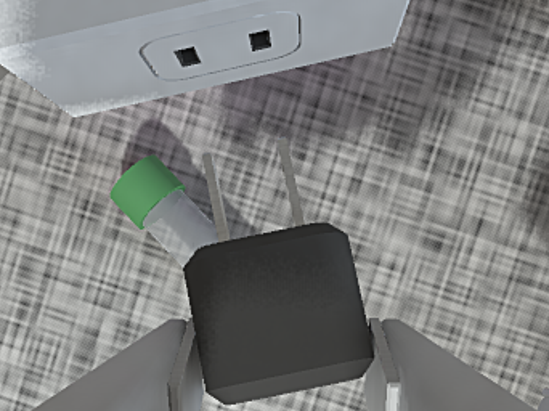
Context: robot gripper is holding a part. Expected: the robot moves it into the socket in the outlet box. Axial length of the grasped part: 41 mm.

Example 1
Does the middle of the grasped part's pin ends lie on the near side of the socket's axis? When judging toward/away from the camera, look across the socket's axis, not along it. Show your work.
Tip at (245, 151), socket at (224, 49)
Gap along the axis ≈ 18.1 mm
Pushed straight in, it lands at (223, 45)
Its miss has a component of 3.5 px to the near side
Scale that way ≈ 2.18 px/mm
Offset = 3.5 / 2.18 = 1.6 mm
Answer: Yes

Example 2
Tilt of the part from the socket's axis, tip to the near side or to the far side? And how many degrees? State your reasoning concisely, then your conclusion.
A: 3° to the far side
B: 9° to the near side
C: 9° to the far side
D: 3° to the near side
If it were straight, the part would be seen about 78° from end-on
It's seen about 69° from end-on
Its back end leans 78 - 69 = 9° to the near side, so its tip points to the far side
Answer: C
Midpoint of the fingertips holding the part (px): (284, 356)
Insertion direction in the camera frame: [-0.21, -0.98, -0.03]
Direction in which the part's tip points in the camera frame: [-0.20, -0.97, 0.13]
